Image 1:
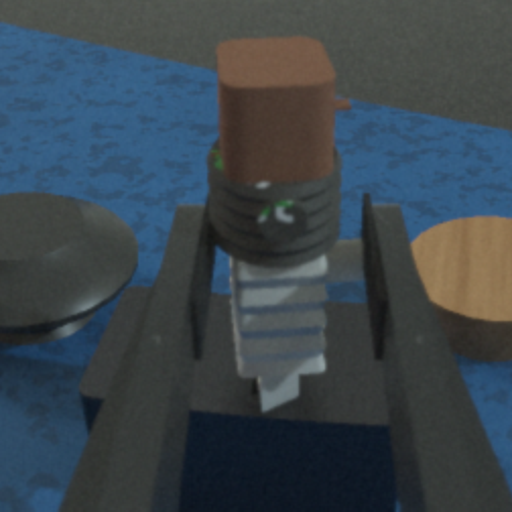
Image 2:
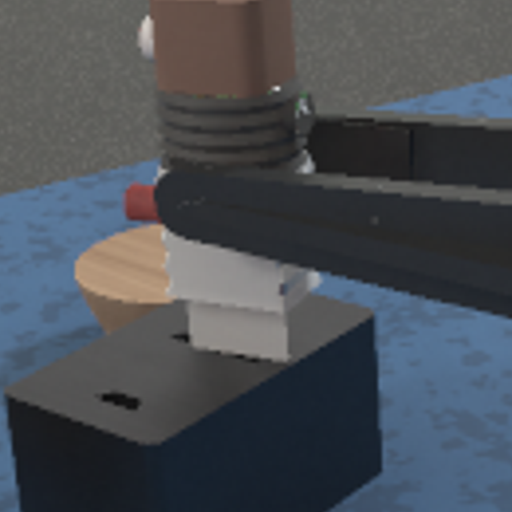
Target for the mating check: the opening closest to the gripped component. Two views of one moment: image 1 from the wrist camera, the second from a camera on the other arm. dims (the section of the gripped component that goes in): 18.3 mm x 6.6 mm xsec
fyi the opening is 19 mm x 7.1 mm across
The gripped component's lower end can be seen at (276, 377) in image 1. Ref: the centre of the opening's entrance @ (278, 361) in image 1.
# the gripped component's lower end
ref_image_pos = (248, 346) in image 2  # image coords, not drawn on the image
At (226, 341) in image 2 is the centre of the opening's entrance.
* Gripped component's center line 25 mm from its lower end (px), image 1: (275, 266)
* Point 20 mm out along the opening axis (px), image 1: (277, 274)
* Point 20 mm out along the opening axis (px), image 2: (216, 231)
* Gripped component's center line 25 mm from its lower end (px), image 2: (237, 207)
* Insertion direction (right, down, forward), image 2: [0.07, 0.93, 0.37]
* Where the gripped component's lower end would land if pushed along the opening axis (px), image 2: (248, 347)
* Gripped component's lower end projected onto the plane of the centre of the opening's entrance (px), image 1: (276, 378)
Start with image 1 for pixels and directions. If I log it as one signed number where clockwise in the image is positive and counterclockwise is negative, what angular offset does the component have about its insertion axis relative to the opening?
-13°
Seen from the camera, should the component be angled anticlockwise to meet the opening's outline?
No
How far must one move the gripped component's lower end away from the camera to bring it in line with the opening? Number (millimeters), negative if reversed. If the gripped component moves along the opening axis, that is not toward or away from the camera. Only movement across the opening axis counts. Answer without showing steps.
5
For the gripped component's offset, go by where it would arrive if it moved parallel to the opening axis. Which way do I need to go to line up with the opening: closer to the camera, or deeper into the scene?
Deeper into the scene.
